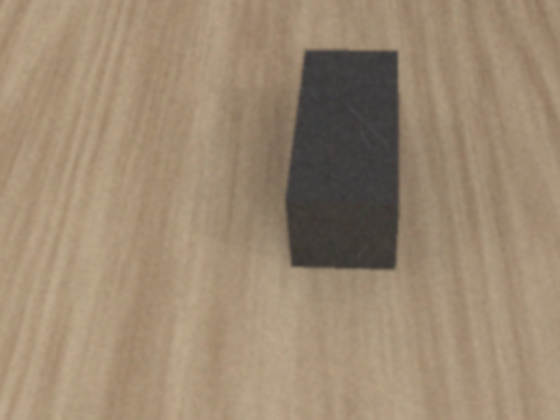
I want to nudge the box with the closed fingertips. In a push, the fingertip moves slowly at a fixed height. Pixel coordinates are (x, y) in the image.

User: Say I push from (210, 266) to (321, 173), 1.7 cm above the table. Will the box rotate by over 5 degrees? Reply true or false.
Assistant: true
